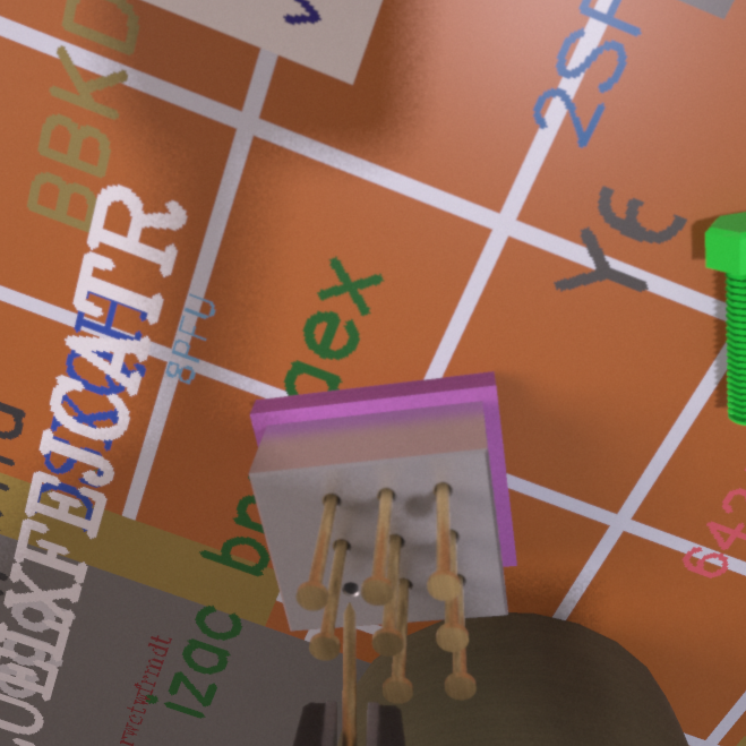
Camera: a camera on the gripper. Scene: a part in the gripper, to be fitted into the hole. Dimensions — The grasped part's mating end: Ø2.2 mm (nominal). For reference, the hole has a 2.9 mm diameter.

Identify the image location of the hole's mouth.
(351, 589)
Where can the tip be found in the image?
(349, 602)
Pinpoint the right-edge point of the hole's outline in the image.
(358, 590)
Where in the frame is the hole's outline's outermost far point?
(350, 595)
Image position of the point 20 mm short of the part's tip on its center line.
(349, 681)
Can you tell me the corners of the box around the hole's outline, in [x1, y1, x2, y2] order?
[343, 583, 358, 595]
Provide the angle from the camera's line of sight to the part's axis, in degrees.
38
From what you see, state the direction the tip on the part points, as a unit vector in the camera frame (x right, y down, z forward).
[-0.01, -0.38, 0.92]
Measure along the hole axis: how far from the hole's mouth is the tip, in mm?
4 mm
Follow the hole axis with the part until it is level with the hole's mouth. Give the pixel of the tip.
(351, 588)
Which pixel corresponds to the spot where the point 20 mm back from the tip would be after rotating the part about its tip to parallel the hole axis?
(338, 685)
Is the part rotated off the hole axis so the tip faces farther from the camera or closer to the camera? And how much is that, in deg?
3° farther
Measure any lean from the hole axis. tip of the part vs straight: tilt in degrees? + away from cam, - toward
+3°
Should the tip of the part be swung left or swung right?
It should be swung right.
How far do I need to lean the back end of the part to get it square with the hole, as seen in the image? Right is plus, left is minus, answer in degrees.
-5°
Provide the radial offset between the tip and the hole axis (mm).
0
